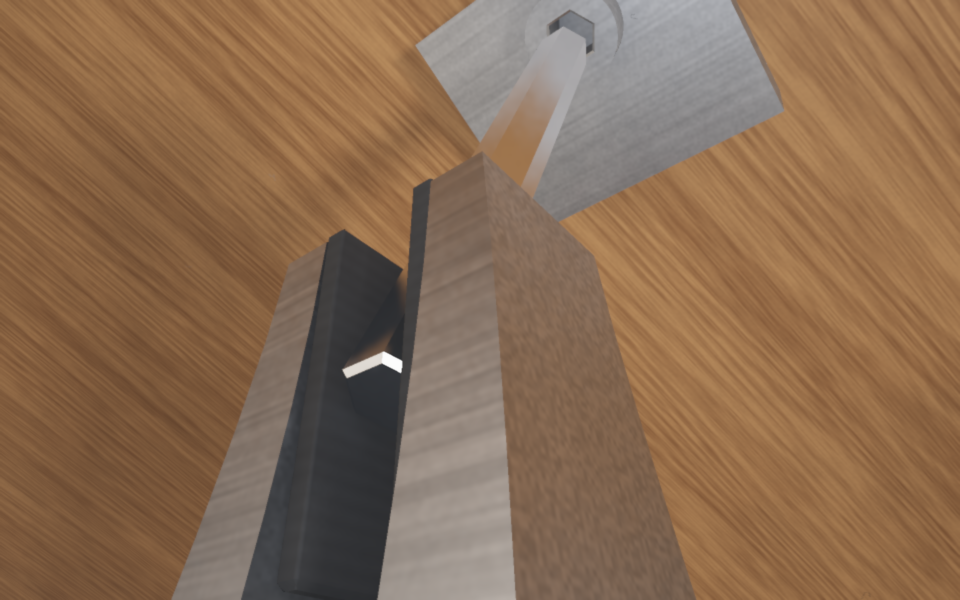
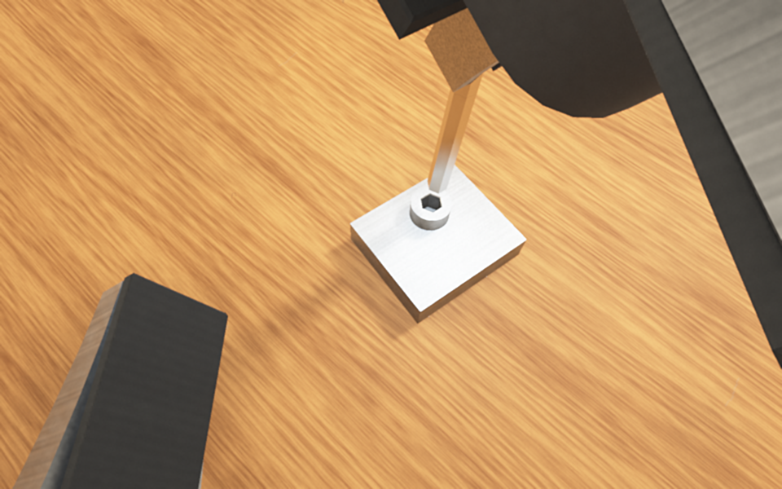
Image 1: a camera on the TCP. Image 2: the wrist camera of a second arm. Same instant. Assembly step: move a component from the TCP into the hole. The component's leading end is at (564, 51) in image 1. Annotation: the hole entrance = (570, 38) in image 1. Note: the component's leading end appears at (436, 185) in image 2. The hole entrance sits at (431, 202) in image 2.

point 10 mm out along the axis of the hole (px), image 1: (558, 53)
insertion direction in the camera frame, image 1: [0.28, -0.54, 0.80]
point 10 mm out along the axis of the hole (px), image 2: (434, 187)
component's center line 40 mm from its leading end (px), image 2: (457, 111)
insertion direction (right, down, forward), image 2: [-0.03, 0.49, 0.87]
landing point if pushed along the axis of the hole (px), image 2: (433, 201)
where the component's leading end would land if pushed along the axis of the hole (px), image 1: (575, 36)
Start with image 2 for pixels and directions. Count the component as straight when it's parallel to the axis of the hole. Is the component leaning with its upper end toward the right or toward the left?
Its upper end is leaning toward the right.
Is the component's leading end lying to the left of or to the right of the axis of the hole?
right
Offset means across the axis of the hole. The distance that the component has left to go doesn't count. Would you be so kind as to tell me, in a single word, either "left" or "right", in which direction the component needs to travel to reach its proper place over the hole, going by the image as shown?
left
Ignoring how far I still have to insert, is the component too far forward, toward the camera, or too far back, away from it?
It's too far back.
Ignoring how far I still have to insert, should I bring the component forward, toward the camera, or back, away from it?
I should bring it forward.
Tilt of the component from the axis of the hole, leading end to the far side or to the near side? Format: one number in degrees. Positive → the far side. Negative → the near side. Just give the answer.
2
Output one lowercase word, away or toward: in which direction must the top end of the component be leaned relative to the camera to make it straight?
away
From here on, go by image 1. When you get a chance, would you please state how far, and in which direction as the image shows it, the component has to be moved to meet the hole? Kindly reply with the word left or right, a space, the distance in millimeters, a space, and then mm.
left 1 mm
